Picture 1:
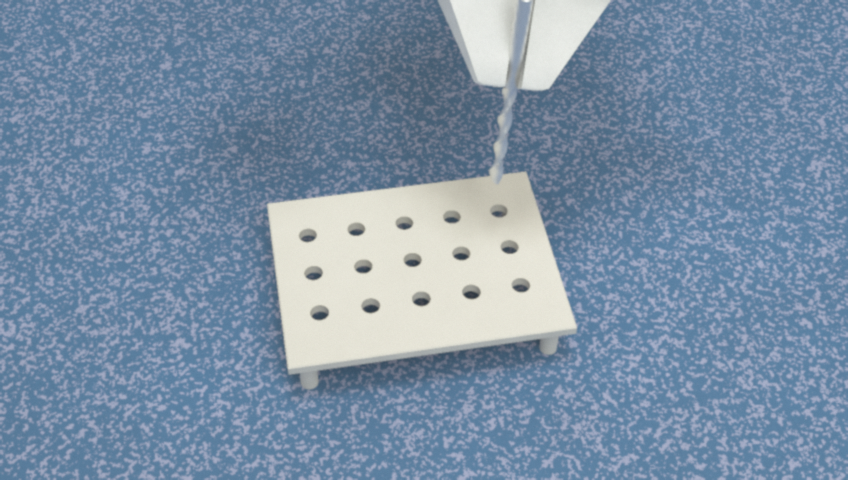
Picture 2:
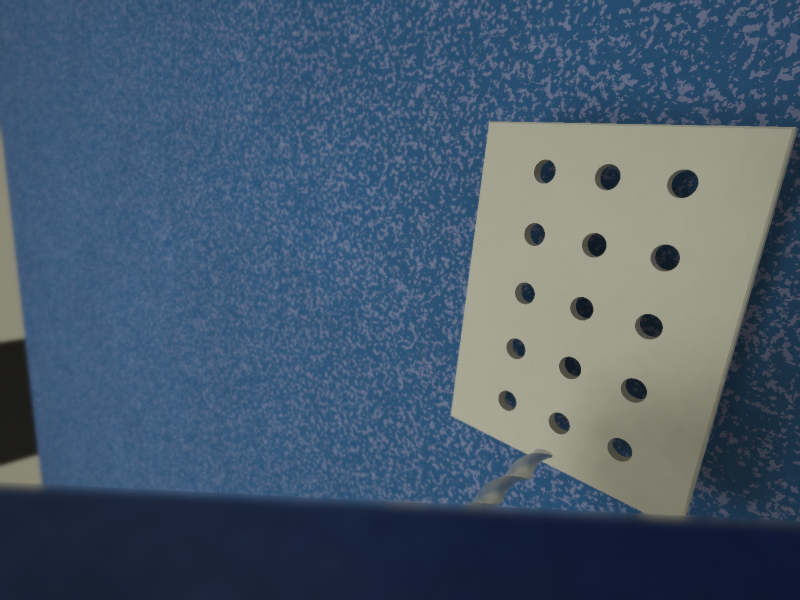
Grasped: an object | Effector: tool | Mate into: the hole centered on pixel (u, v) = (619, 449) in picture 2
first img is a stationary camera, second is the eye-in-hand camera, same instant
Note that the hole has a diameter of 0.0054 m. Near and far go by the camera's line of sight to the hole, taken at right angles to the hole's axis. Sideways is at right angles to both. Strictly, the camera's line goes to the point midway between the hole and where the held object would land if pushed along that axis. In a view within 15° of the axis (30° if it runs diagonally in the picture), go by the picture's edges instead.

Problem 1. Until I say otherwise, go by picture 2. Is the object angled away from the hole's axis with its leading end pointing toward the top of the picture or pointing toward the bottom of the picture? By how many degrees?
Up, 1°
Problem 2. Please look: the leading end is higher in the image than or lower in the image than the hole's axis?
Higher
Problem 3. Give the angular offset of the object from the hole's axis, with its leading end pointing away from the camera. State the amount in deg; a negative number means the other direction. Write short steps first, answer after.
If it were straight, the object would be seen about 36° from end-on
It's seen about 40° from end-on
Its tail end leans 40 - 36 = 4° further from the camera, so its leading end points nearer to the camera
=> -4
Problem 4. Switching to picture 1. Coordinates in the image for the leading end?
(494, 179)
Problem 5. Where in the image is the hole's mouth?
(498, 210)
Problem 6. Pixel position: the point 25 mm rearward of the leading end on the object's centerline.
(505, 115)
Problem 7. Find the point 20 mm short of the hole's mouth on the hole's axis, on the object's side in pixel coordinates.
(502, 164)
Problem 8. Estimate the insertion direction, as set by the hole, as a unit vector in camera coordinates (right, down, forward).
[-0.01, 0.65, 0.76]
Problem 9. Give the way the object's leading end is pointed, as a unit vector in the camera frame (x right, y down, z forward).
[-0.07, 0.65, 0.76]
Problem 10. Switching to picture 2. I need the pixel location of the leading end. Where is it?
(543, 453)
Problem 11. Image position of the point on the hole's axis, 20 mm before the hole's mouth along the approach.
(581, 485)
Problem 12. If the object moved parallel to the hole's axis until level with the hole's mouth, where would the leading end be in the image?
(589, 418)
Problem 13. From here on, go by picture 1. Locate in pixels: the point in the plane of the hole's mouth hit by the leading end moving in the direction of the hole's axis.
(490, 231)
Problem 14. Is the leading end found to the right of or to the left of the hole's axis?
Left
